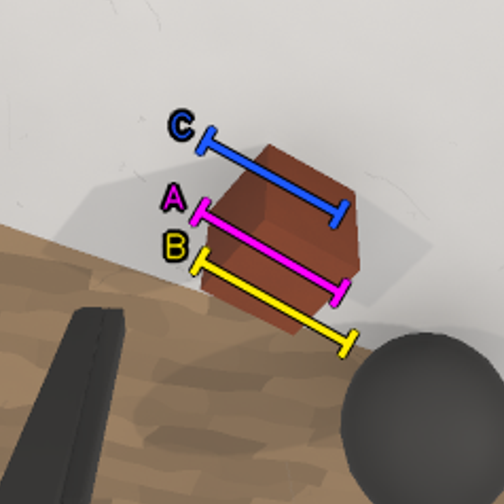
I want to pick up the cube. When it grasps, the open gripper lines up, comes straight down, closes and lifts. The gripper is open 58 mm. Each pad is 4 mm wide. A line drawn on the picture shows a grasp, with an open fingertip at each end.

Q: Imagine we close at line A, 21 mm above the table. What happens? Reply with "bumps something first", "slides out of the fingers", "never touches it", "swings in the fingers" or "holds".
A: holds
